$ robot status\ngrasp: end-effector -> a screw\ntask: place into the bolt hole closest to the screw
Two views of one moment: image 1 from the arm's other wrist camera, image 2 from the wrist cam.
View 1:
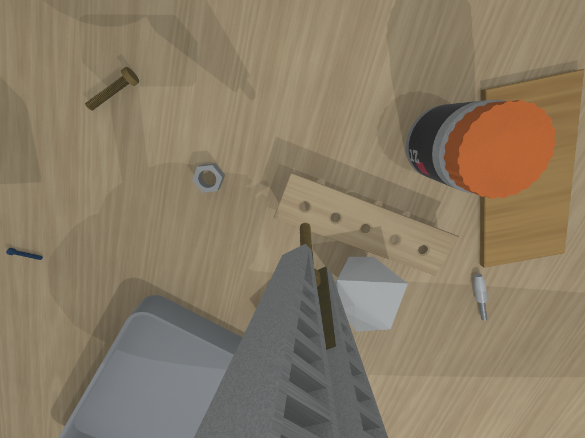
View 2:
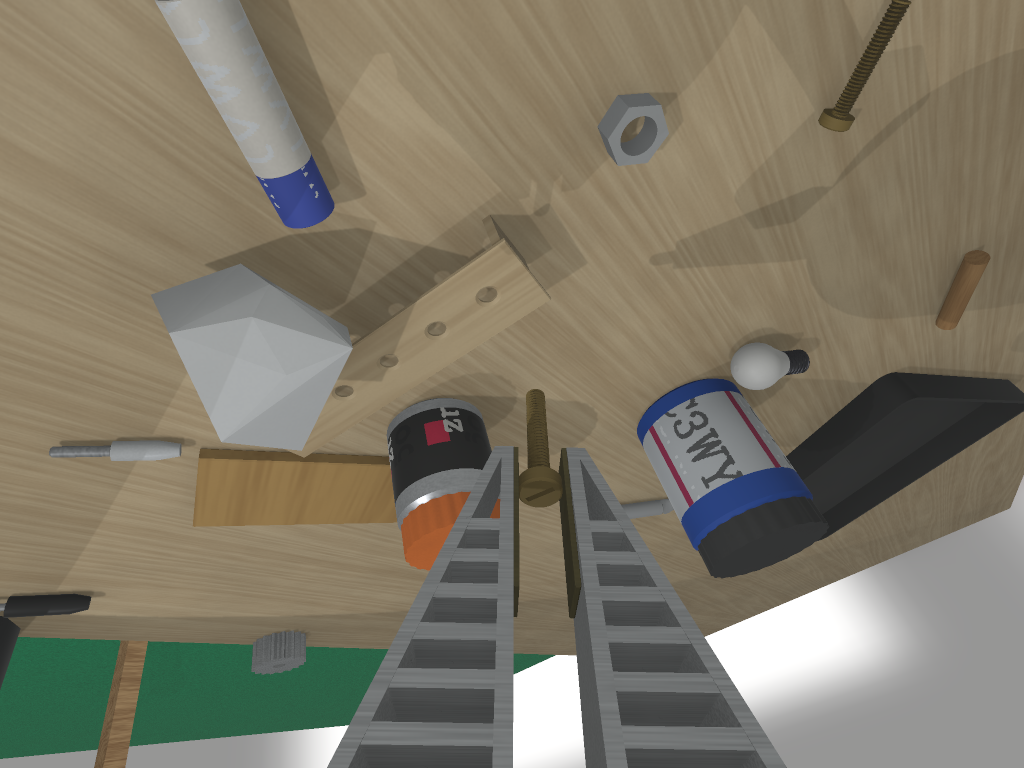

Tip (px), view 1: (305, 226)
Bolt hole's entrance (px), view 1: (304, 206)
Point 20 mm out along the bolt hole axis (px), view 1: (306, 217)
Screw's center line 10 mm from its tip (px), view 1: (305, 241)
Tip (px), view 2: (535, 395)
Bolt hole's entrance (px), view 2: (488, 296)
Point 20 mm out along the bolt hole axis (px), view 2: (504, 341)
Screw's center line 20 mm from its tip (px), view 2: (538, 451)
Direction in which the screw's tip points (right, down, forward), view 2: [0.01, -0.61, 0.79]
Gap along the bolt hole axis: 41 mm
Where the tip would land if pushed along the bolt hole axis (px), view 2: (498, 294)
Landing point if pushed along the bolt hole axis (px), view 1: (301, 202)

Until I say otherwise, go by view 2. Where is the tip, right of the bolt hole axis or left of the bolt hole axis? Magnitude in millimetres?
Right, 3 mm

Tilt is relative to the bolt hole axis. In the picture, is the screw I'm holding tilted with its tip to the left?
No

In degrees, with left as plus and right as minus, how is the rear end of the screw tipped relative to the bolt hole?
+11°

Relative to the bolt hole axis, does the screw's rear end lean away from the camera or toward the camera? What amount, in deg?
Toward, 16°

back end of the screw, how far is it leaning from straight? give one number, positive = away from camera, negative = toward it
-16°

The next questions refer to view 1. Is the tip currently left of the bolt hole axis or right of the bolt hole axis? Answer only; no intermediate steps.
Left

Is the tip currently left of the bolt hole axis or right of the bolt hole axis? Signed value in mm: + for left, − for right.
1
